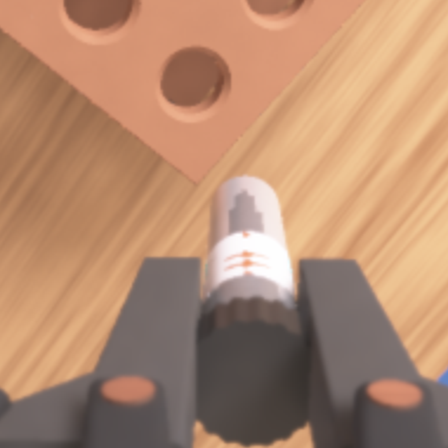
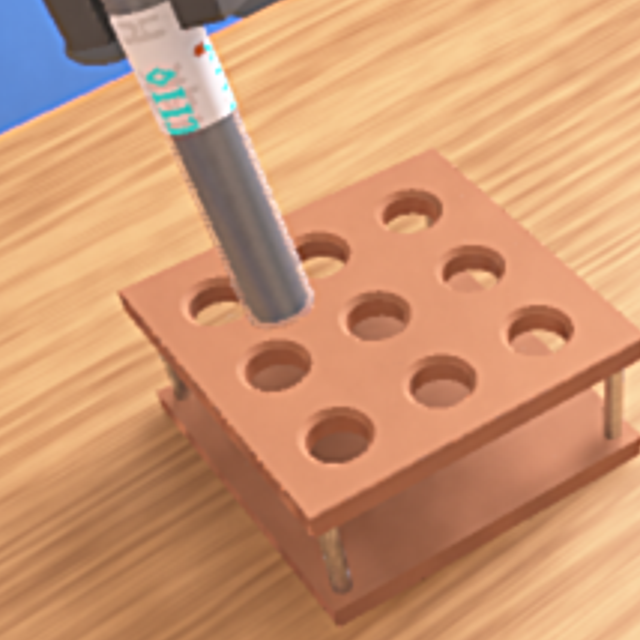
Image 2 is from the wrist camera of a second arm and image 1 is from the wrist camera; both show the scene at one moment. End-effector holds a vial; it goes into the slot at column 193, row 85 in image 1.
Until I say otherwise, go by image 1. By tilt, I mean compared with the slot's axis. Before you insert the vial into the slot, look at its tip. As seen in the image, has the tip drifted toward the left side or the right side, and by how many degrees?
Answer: The right side, 15 degrees

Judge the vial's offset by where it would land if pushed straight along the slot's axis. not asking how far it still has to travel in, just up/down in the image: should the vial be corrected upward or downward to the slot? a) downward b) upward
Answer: b

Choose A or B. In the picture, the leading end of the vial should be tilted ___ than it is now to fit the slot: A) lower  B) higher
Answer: B

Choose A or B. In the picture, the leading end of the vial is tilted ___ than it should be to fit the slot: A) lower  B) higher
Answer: A

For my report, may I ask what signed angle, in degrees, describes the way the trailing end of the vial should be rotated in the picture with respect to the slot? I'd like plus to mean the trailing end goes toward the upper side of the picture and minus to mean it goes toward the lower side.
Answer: -10°
